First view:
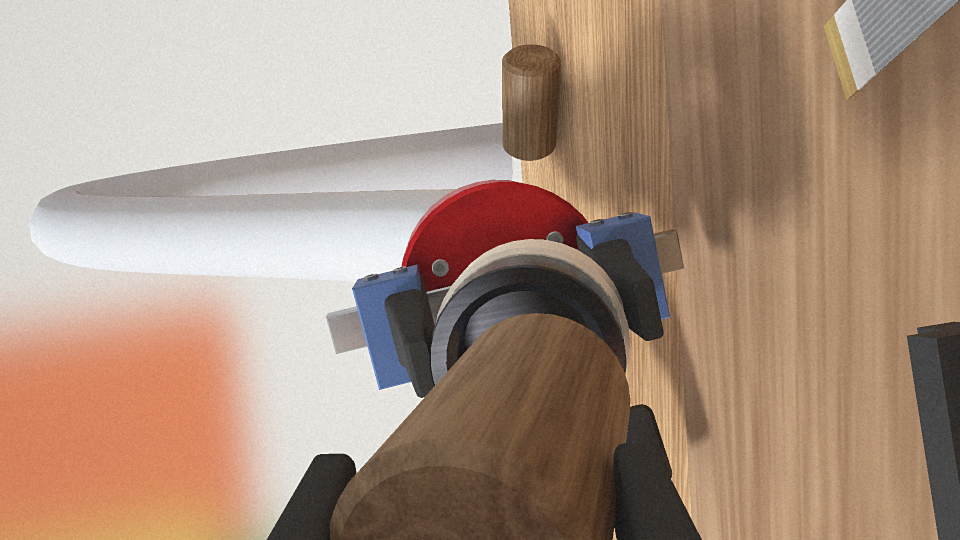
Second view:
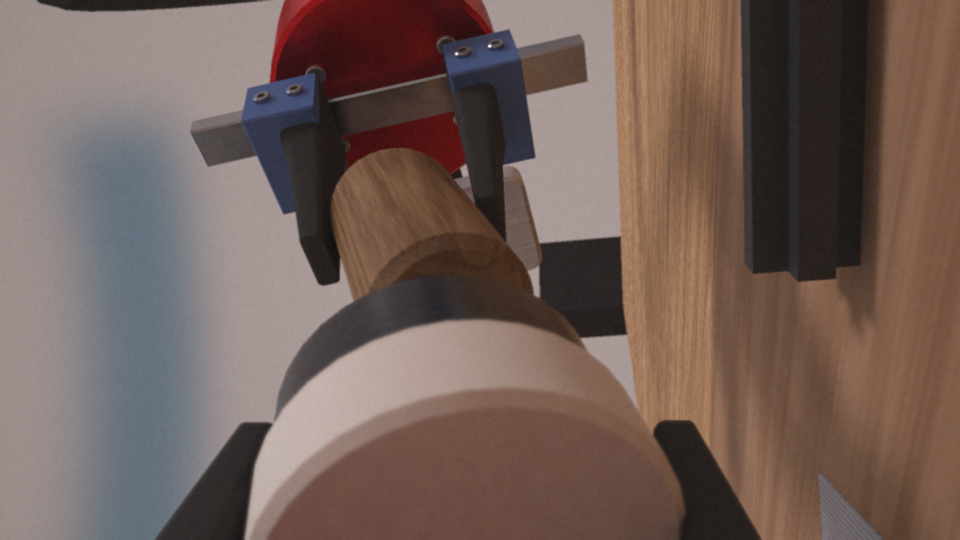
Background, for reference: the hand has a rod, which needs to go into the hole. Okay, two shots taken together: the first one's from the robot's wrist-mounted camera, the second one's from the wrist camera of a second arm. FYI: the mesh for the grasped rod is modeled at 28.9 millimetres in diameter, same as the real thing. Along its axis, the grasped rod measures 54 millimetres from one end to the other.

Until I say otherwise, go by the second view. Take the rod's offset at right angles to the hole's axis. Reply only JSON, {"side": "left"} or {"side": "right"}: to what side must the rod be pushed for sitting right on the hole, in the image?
{"side": "left"}
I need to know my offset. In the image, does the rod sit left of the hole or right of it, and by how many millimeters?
Right of it, 5 mm
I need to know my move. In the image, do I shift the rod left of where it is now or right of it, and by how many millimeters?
Left of it, 5 mm
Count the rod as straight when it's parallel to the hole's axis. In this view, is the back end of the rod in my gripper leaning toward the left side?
Yes
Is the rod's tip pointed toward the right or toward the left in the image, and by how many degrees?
Toward the right, 6°
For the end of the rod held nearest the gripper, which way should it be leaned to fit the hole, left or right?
right
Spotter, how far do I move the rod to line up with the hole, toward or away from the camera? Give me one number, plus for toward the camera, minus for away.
+3 mm
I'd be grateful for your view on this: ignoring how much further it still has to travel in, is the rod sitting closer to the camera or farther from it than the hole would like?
farther
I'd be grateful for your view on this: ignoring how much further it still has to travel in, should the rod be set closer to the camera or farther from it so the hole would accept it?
closer
